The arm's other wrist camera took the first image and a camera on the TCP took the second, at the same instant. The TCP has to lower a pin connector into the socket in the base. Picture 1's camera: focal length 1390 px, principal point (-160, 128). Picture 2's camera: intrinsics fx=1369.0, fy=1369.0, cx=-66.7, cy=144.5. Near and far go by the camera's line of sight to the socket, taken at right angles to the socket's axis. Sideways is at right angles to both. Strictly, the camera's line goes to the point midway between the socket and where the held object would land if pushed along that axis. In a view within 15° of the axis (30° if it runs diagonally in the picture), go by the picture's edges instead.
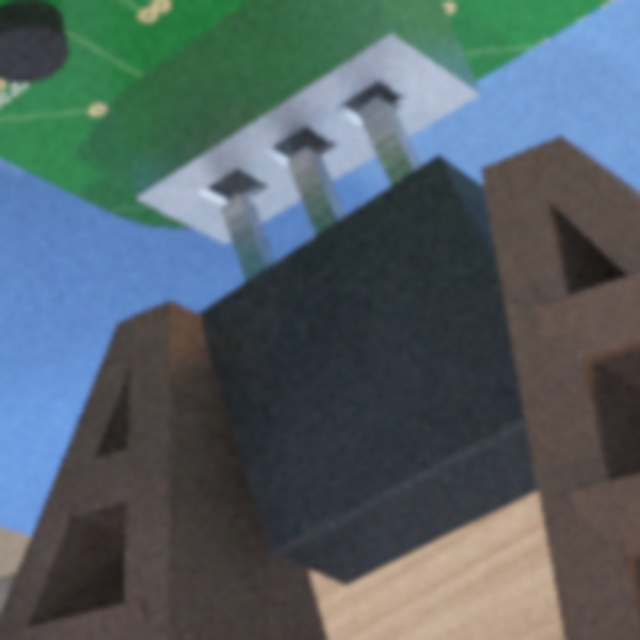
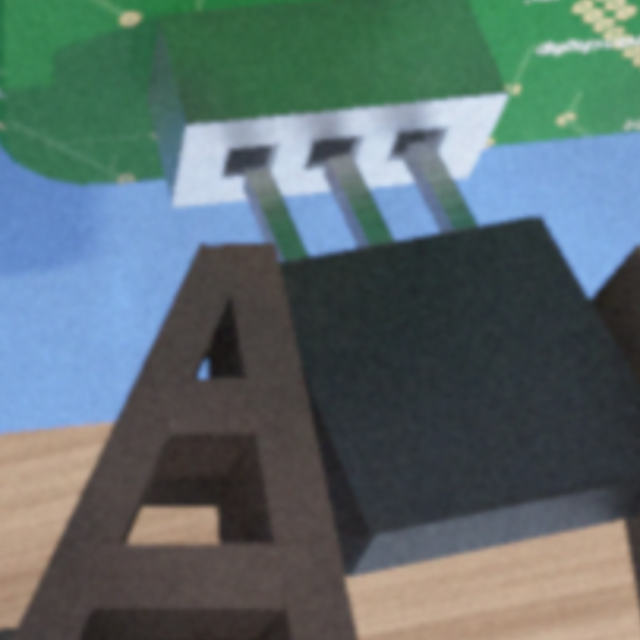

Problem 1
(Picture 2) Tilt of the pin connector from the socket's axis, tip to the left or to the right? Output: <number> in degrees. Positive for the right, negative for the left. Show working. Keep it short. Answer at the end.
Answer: Tip at (337, 163)
20 mm back along its center line: (484, 469)
If it were straight, that would be at (439, 482)
The difference has a component of 46.9 px to the right
At about 20.47 px/mm, that's 46.9 / 20.47 = 2.3 mm
Its rear end leans asin(2.3 / 20) = 7° that way, so its tip points to the left
Answer: -7

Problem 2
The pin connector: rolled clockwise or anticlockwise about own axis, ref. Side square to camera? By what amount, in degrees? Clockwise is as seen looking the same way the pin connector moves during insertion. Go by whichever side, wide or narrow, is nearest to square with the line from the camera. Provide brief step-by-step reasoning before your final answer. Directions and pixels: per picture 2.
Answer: Across its tip, its midline runs from (243, 180) to (429, 147)
Square to the camera, that would run from (246, 203) to (431, 122)
So it's rolled about 26° clockwise
Answer: clockwise, 26°
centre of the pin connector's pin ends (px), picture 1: (304, 159)
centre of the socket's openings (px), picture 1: (300, 148)
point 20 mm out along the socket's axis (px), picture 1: (391, 456)
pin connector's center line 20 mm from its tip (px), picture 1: (422, 448)
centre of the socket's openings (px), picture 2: (333, 152)
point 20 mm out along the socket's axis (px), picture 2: (434, 467)
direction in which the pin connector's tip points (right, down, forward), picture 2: [-0.20, -0.77, 0.61]
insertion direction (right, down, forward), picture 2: [-0.09, -0.81, 0.58]
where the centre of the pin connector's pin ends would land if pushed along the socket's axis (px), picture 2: (333, 152)
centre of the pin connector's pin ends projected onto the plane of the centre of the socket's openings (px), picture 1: (300, 148)

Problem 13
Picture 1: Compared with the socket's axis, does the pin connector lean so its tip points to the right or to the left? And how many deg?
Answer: left, 4°
